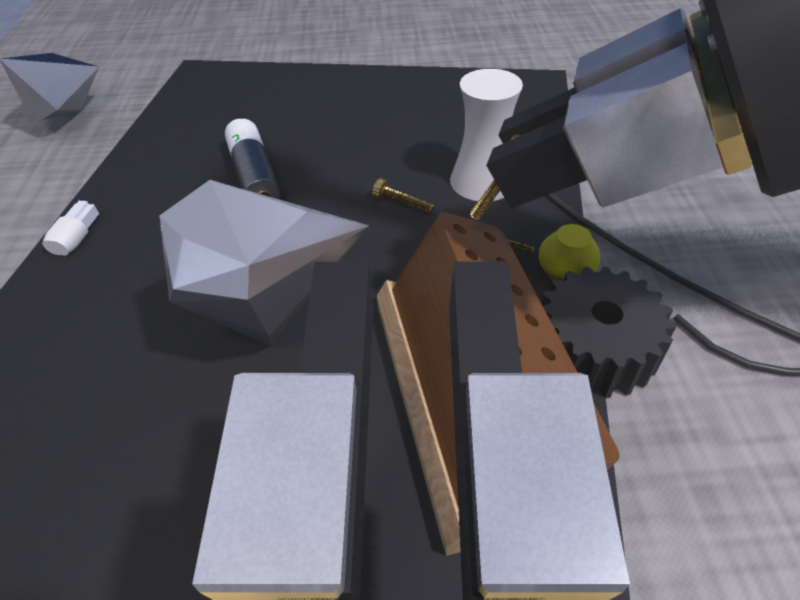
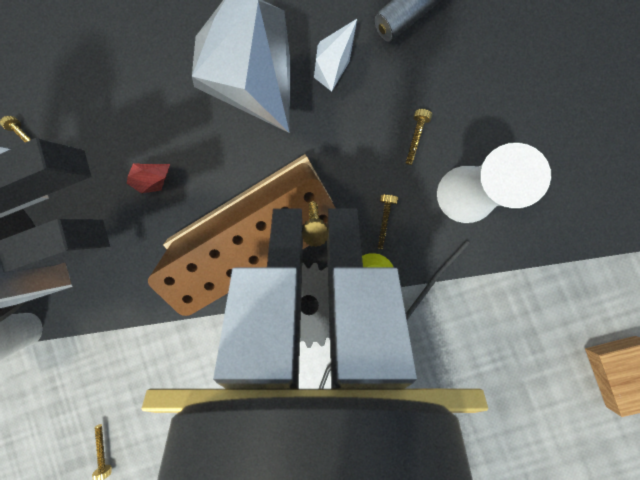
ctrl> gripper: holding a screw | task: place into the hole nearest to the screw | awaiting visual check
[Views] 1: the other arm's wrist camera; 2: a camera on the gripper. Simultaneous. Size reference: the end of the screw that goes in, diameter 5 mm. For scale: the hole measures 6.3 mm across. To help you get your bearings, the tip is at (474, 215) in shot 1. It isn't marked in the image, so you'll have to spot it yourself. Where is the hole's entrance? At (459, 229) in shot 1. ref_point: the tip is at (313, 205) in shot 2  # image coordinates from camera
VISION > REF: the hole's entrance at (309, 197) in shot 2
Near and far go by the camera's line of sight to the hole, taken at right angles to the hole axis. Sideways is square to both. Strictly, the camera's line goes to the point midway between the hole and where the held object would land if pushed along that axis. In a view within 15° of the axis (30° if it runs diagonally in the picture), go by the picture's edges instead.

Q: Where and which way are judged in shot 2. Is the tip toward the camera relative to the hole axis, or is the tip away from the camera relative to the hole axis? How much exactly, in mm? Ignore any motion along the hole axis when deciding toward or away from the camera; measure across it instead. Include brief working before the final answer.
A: Shot 2: tip at (313, 205), hole at (309, 197)
Shot 1: tip at (474, 215), hole at (459, 229)
Let g be the gap along the axis, d the offset away from shot 2's camera, and s the offset to the right in shot 2
s ≈ 0.1 mm
In shot 2 it looks 5.0 mm out along the axis: 0.33 g + 0.94 d = 5.0
In shot 1 it looks 7.9 mm out along the axis: 0.89 g + 0.23 d + 0.39 s = 7.9
Solving: g = 8.2 mm, d = 2.4 mm
Final answer: Away, 2.4 mm
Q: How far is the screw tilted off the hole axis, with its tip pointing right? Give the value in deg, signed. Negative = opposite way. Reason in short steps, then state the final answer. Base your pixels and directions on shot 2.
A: Tip at (313, 205)
30 mm back along its center line: (314, 227)
If it were straight, that would be at (322, 226)
The difference has a component of 7.6 px left
At about 2.18 px/mm, that's 7.6 / 2.18 = 3.5 mm
Its back end leans asin(3.5 / 30) = 7° that way, so its tip points right
Final answer: 7
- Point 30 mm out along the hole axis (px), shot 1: (498, 171)
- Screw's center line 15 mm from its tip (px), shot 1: (493, 189)
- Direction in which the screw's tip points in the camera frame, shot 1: [-0.43, 0.59, 0.68]
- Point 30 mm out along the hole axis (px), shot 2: (317, 216)
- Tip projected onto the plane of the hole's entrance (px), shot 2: (311, 200)
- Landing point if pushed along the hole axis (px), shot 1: (464, 230)
